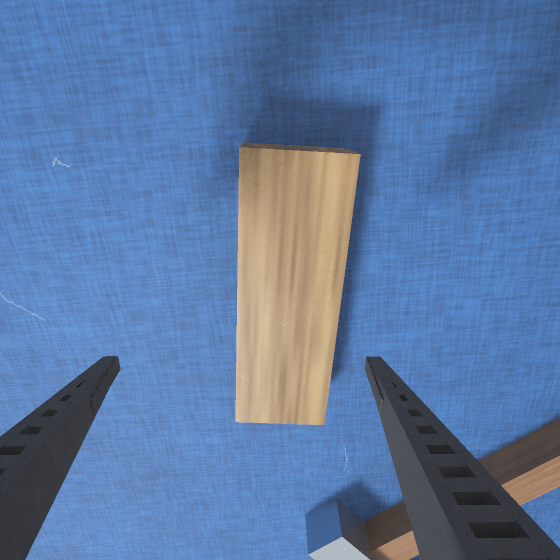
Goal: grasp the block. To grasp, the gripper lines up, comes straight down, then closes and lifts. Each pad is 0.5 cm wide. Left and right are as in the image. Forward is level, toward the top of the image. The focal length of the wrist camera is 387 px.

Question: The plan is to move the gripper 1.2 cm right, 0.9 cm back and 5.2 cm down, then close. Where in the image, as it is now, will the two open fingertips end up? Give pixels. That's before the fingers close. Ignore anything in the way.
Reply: [192, 311] and [366, 311]

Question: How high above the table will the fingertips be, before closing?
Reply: 0.5 cm

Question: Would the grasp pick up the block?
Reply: Yes
